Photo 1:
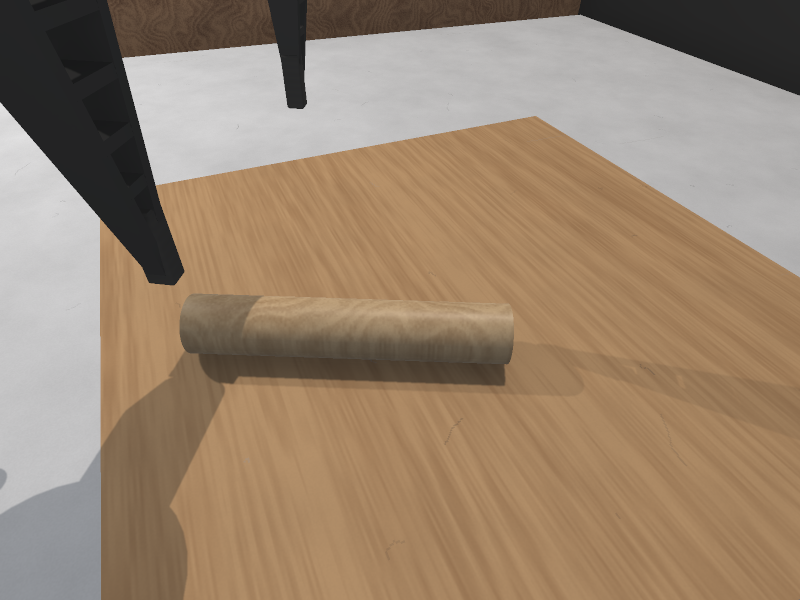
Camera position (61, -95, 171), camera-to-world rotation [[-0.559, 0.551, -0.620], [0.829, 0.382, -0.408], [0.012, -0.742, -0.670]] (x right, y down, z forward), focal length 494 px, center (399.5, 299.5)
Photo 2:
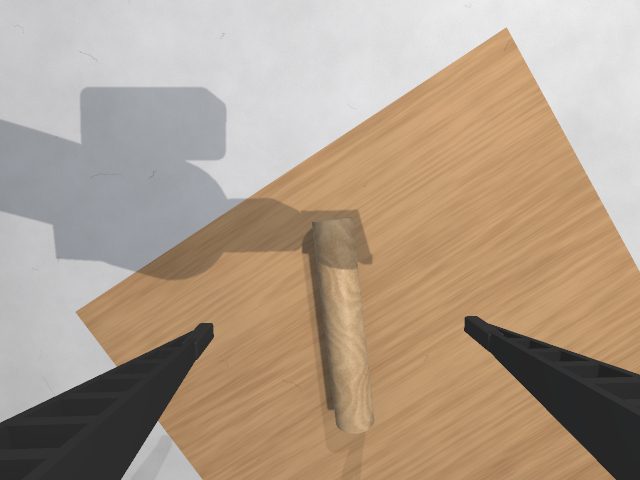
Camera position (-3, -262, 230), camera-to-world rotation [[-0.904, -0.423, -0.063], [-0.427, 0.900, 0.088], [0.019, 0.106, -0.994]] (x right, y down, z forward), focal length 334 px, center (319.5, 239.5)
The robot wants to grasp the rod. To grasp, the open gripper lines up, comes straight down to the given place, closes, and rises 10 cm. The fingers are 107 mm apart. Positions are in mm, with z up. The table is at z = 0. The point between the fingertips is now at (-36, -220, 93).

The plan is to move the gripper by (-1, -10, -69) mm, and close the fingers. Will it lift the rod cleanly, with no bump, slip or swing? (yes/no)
no

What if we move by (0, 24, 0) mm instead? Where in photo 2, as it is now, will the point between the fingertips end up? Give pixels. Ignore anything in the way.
(315, 375)

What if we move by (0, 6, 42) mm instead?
(341, 396)

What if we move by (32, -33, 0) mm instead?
(304, 225)

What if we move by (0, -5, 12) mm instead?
(348, 326)

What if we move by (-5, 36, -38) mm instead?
(313, 361)

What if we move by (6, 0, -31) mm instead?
(324, 300)

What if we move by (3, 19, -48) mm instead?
(314, 323)
